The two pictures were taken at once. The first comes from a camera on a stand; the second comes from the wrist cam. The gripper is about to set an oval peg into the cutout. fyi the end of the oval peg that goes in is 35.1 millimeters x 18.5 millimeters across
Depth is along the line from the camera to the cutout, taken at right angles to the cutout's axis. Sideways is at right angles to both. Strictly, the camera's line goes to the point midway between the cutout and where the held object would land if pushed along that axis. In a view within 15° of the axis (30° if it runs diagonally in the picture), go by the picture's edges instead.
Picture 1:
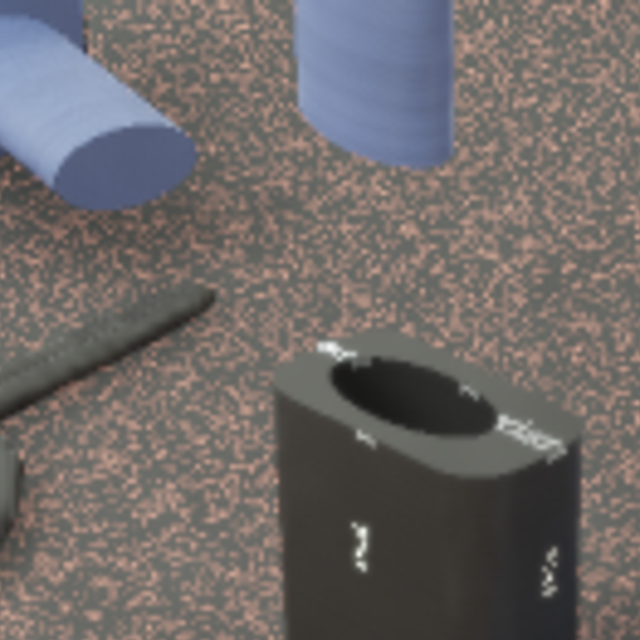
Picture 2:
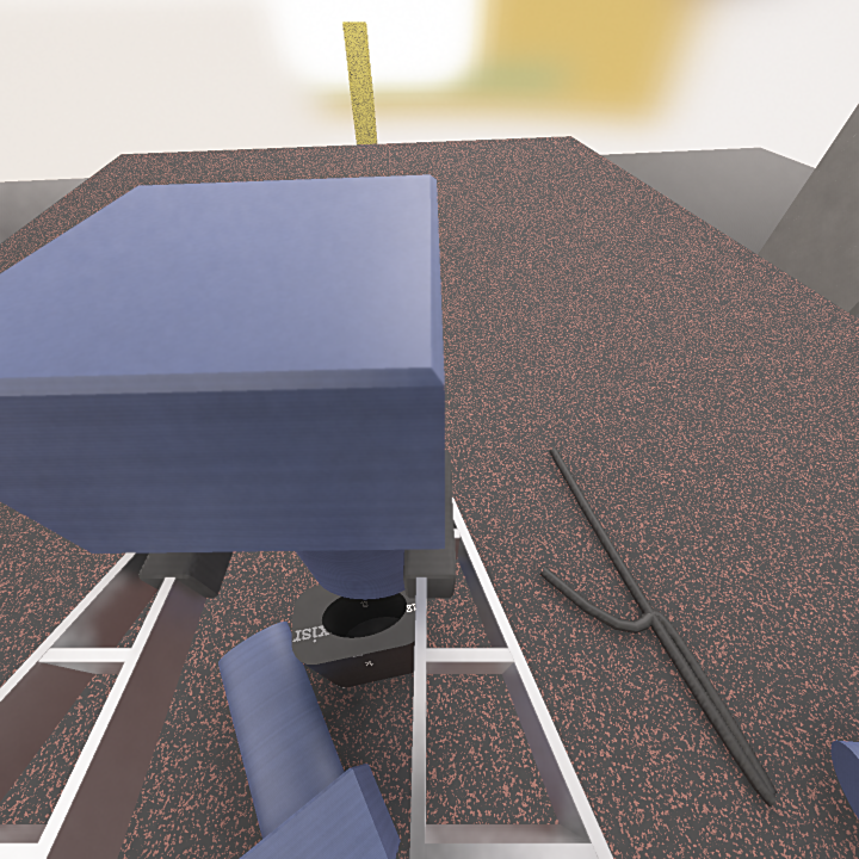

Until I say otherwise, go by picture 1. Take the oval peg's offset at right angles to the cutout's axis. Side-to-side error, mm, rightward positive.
-4.9 mm
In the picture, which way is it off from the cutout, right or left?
left
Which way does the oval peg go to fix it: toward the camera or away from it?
Toward the camera, 5.0 mm.
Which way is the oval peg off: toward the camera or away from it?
Away from the camera, 5.0 mm.
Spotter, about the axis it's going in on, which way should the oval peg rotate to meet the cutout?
Counterclockwise
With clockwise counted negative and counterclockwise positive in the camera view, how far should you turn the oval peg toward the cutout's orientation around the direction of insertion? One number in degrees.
+11°
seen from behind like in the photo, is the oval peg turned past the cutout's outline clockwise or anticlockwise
clockwise
